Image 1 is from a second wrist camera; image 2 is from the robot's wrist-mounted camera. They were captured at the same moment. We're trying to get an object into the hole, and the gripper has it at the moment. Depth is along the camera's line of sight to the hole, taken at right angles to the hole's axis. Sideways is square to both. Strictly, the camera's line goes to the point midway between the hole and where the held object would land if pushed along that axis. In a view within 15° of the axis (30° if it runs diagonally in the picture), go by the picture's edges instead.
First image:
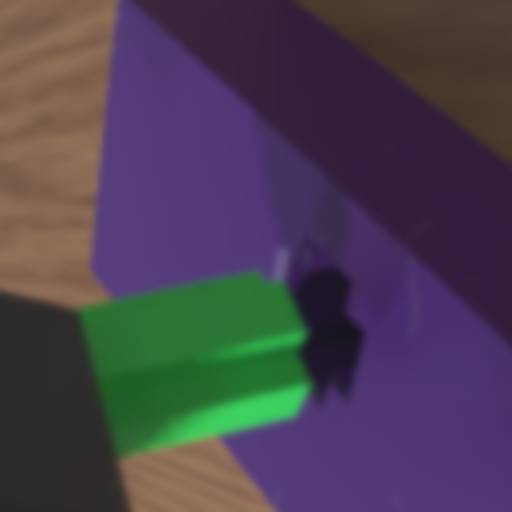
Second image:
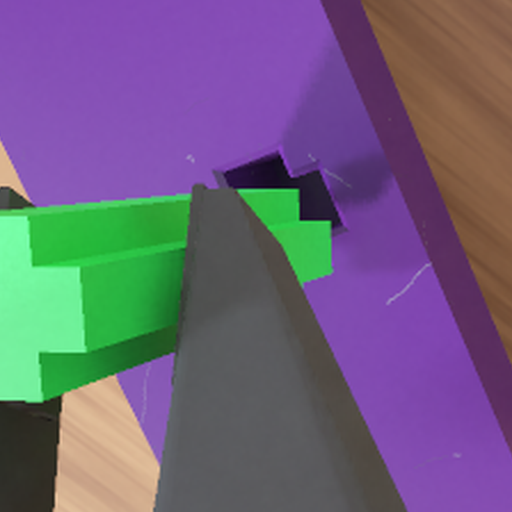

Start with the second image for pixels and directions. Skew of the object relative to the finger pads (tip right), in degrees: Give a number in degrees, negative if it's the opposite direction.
8
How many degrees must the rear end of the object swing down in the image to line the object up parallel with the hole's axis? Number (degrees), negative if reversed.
6
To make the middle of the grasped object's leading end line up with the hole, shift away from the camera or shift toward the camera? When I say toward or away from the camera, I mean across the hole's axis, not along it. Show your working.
The second image: tip at [275, 246], hole at [273, 219]
The first image: tip at [276, 342], hole at [313, 322]
Let g be the gap along the axis, d the offset away from the second image's camera, and s the offset downward in the second image
s ≈ 3.0 mm
In the second image it looks 1.1 mm out along the axis: 0.34 g + 0.94 d - 0.03 s = 1.1
In the first image it looks 4.0 mm out along the axis: 0.85 g + 0.33 d - 0.41 s = 4.0
Solving: g = 6.6 mm, d = -1.1 mm
Final answer: away
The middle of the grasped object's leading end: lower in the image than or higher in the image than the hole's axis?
lower
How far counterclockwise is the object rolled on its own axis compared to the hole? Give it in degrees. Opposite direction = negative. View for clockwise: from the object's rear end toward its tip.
-20
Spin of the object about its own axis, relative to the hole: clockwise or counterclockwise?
clockwise
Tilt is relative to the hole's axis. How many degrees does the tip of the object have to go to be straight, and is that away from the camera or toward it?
4°, away from the camera
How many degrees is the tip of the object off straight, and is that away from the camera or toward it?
4°, toward the camera
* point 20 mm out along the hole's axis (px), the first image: [140, 363]
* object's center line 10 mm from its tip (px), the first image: [182, 363]
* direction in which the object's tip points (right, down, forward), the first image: [0.87, -0.22, 0.45]
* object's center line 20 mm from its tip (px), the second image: [189, 265]
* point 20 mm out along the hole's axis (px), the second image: [211, 245]
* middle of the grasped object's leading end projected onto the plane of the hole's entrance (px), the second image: [292, 238]
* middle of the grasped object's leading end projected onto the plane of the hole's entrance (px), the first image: [330, 329]
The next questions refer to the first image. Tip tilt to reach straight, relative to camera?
7° away from the camera.
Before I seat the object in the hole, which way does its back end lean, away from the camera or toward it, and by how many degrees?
Away from the camera, by 7 degrees.
